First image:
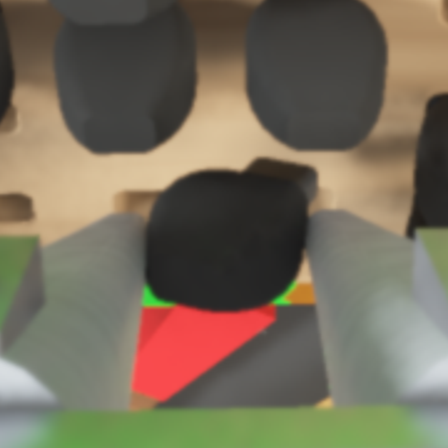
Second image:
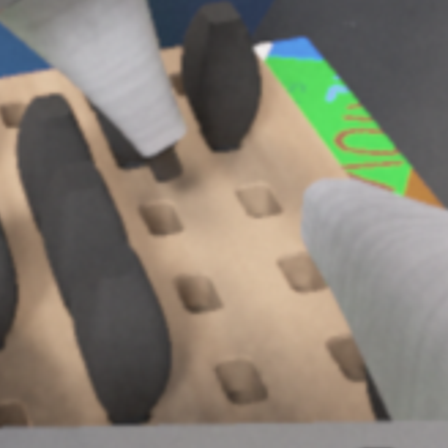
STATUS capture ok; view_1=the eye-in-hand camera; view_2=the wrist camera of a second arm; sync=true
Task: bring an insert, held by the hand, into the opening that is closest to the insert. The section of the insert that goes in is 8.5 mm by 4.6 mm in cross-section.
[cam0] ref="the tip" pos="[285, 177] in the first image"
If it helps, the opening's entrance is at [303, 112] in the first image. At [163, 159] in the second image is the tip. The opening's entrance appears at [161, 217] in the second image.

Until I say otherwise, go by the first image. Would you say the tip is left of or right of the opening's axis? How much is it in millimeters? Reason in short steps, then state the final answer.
Tip at [285, 177], opening at [303, 112]
Gap along the axis ≈ 12.6 mm
Pushed straight in, it lands at [280, 112]
Its miss has a component of 22.8 px left
Scale that way ≈ 7.82 px/mm
Offset = 22.8 / 7.82 = 2.9 mm
So: 2.9 mm left
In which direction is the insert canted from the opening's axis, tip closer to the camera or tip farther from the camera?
Farther
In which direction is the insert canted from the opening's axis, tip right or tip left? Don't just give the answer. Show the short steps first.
Tip at [285, 177]
30 mm back along its center line: [186, 280]
If it were straight, that would be at [299, 377]
The difference has a component of 101.6 px left
At about 10.13 px/mm, that's 101.6 / 10.13 = 10.0 mm
Its tail end leans asin(10.0 / 30) = 19° that way, so its tip points right
So: Right
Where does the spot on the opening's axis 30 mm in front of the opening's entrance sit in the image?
[319, 284]
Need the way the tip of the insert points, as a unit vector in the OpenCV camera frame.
[0.35, -0.42, 0.84]
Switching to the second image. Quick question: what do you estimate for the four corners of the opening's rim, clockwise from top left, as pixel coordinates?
[137, 205], [170, 199], [186, 230], [152, 236]
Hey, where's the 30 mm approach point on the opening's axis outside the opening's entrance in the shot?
[154, 49]
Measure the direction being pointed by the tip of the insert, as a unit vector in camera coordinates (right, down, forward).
[0.36, 0.42, 0.84]
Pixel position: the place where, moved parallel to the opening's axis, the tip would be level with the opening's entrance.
[166, 227]
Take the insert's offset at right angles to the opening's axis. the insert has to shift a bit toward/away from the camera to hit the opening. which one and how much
away, 2.8 mm
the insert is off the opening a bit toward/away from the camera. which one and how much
toward, 2.8 mm
